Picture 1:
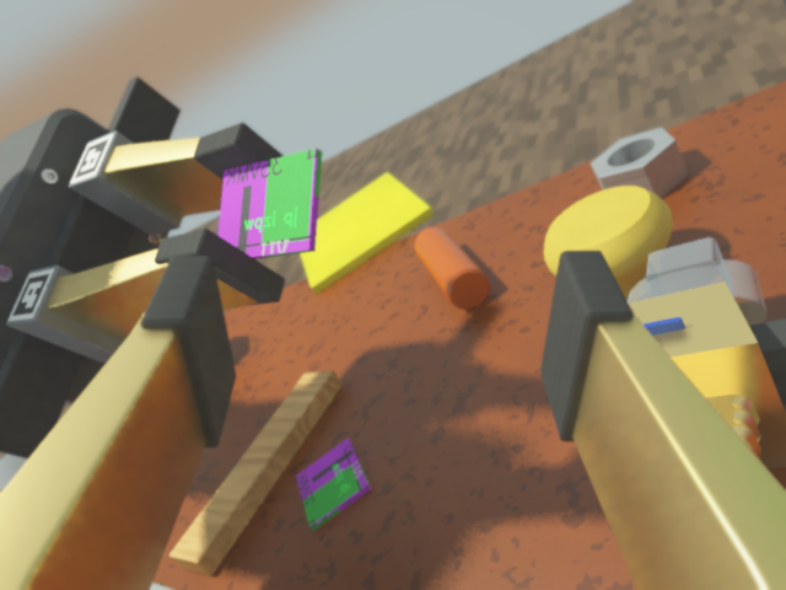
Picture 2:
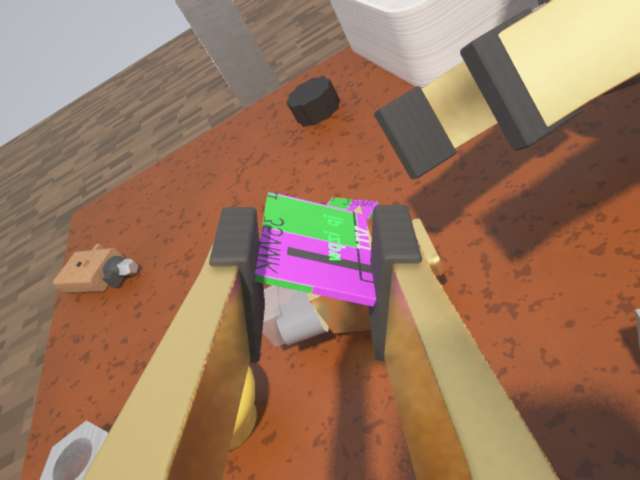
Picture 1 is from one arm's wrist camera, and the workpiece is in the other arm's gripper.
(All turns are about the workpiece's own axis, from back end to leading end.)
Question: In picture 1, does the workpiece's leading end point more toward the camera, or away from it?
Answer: Toward

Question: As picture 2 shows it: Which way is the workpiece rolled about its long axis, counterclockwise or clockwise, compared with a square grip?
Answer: Clockwise

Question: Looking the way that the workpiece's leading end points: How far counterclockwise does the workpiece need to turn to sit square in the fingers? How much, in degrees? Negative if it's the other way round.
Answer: +16
